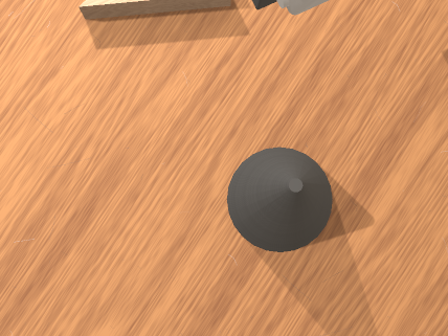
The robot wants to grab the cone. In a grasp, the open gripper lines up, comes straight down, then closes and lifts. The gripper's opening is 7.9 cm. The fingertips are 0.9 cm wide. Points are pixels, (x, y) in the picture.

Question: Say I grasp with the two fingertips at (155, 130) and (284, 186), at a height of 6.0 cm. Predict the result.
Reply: A finger hits the cone on the way in.
